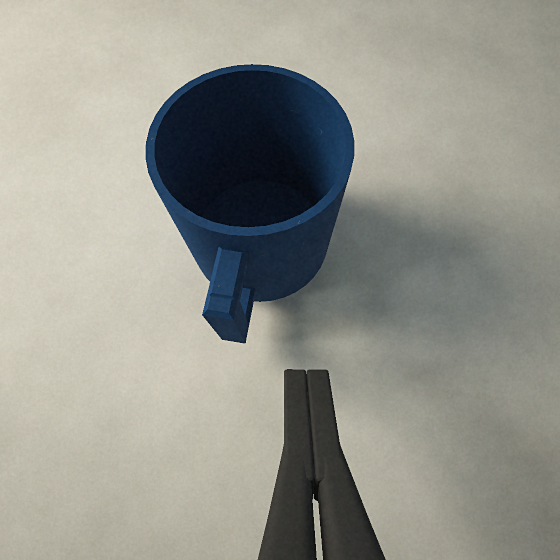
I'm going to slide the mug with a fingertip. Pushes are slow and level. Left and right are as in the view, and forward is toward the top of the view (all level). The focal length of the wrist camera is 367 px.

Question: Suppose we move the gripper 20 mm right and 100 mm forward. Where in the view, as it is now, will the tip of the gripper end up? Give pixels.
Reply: (344, 160)

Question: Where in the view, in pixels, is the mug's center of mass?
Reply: (255, 216)

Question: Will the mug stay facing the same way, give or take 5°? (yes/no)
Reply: no

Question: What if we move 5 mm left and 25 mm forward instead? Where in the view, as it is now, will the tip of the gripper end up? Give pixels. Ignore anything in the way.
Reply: (292, 316)

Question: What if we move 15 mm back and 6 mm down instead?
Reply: (305, 421)

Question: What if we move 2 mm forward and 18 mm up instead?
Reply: (308, 368)
